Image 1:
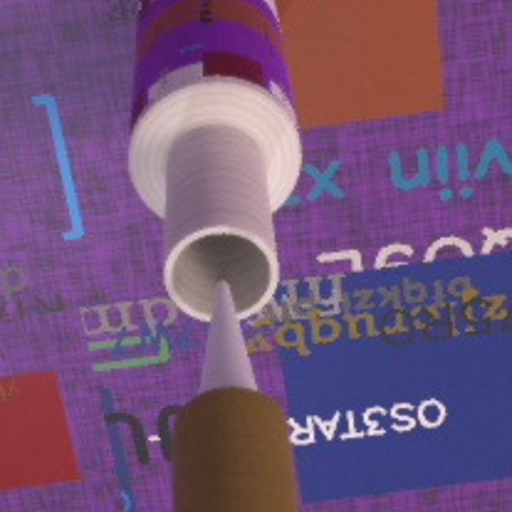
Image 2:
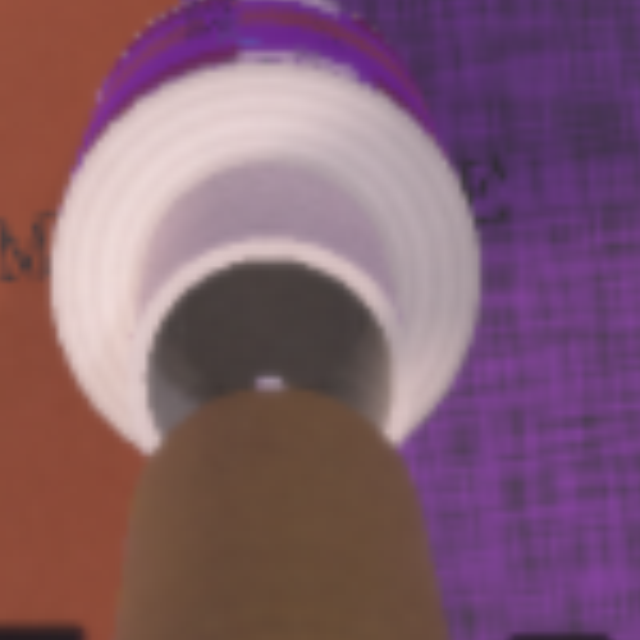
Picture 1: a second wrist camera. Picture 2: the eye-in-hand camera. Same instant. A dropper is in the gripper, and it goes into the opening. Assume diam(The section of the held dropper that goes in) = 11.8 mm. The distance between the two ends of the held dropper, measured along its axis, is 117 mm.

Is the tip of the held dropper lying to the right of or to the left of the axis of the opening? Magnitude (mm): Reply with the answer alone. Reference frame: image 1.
0.0 mm
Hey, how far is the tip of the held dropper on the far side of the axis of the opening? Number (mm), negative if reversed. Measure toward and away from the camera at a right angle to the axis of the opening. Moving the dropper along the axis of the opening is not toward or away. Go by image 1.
0.0
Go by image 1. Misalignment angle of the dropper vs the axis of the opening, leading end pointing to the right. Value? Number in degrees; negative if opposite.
0
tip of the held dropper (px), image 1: (222, 286)
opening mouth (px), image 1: (221, 275)
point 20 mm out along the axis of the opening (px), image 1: (225, 340)
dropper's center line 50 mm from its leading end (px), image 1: (232, 475)
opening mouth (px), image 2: (270, 381)
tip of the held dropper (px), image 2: (269, 391)
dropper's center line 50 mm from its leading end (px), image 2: (277, 573)
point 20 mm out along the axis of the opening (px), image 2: (272, 440)
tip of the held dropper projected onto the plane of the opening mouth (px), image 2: (269, 381)
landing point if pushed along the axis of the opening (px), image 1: (221, 275)
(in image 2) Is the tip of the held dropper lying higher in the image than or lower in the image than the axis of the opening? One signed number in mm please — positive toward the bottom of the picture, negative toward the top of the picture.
0.0
